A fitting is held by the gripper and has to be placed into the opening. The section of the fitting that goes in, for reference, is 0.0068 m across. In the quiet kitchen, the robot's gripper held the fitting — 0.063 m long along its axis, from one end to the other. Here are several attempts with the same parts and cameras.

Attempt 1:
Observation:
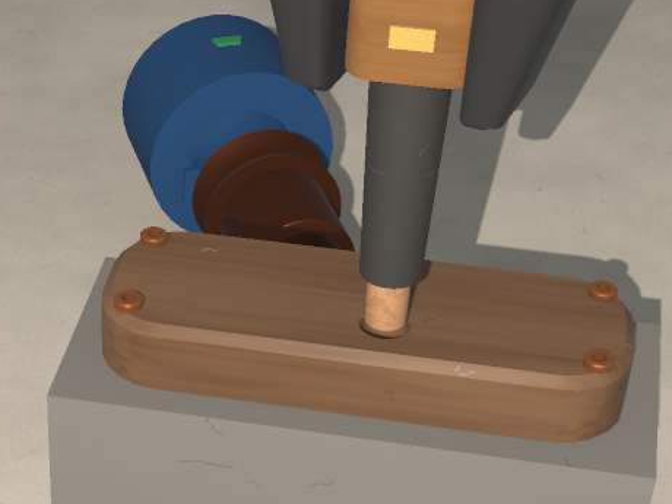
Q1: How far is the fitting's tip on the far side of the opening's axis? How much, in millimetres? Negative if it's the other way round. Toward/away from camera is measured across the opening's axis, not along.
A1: 0

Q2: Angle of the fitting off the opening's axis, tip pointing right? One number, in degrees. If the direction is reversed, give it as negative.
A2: 0

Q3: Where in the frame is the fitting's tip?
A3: (385,319)

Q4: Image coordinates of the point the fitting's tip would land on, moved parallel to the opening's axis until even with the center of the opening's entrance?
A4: (384,323)

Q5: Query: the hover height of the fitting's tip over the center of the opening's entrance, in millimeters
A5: 1 mm

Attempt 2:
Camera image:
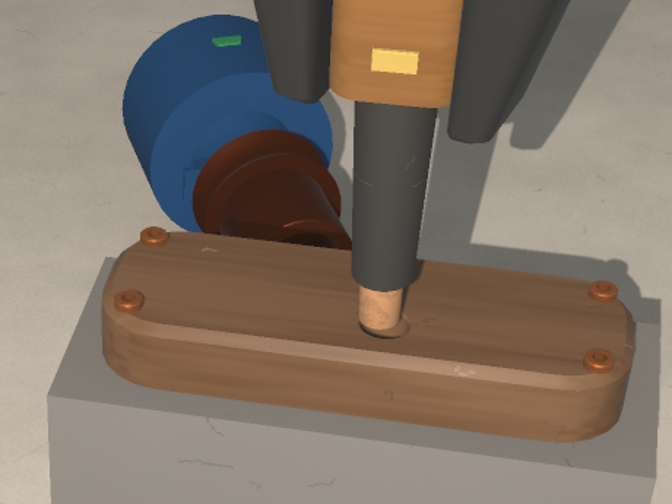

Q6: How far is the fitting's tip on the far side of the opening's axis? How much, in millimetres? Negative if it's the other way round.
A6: 1

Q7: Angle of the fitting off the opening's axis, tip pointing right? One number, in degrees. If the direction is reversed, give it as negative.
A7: 1

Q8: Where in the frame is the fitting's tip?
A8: (379,316)

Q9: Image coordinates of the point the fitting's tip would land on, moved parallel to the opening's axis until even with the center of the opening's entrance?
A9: (378,320)

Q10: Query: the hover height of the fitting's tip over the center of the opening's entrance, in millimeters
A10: 1 mm

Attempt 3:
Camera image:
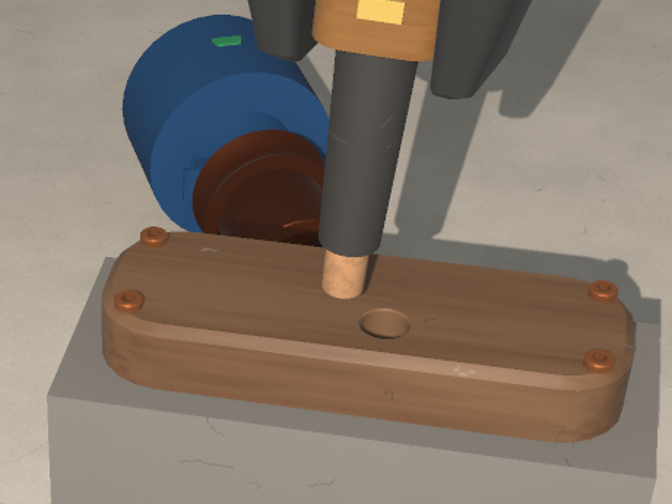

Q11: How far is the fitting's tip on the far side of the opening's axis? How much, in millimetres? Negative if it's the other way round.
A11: 3

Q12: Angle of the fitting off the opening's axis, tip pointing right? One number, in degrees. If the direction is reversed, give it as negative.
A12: -3

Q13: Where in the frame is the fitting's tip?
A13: (342,286)

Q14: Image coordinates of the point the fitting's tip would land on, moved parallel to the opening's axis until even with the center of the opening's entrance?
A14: (340,309)

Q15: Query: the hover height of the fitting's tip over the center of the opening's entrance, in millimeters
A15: 4 mm

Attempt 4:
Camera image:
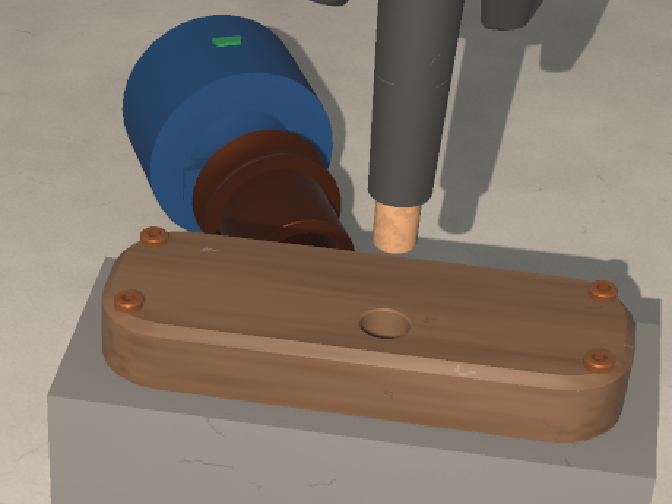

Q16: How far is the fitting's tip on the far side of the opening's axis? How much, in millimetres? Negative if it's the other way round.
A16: 0

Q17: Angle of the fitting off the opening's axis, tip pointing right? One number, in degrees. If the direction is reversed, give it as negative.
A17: 0

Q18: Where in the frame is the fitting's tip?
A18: (394,241)

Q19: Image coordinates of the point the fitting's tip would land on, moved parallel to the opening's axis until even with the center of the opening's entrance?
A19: (385,324)

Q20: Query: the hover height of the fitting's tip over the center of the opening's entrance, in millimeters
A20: 15 mm
